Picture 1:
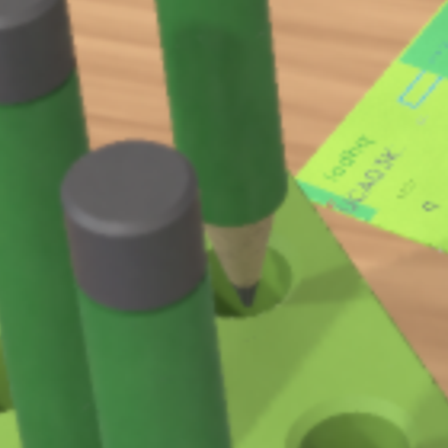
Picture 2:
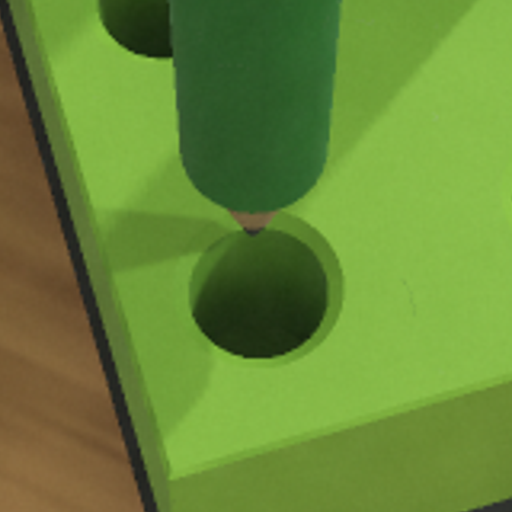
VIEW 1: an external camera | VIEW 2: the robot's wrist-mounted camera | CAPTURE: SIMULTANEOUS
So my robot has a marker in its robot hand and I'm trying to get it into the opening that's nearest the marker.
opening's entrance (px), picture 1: [237, 271]
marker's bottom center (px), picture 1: [248, 303]
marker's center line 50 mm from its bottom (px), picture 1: [218, 53]
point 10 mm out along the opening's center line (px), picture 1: [232, 224]
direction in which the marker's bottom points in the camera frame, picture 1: [0.09, 0.70, 0.70]
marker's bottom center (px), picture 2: [253, 230]
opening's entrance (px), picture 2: [258, 287]
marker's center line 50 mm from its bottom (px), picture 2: [254, 26]
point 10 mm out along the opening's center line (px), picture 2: [259, 255]
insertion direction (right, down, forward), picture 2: [0.00, 0.34, 0.94]
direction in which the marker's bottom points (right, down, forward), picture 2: [0.00, 0.34, 0.94]
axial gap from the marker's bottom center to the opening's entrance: 0.2 mm
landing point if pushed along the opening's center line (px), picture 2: [253, 230]
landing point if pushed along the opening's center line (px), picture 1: [248, 304]
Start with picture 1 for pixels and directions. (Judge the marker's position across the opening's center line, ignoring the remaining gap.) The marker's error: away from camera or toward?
Toward the camera.
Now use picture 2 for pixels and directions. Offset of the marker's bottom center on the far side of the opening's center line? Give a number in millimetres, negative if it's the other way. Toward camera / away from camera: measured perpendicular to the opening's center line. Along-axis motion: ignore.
7.0
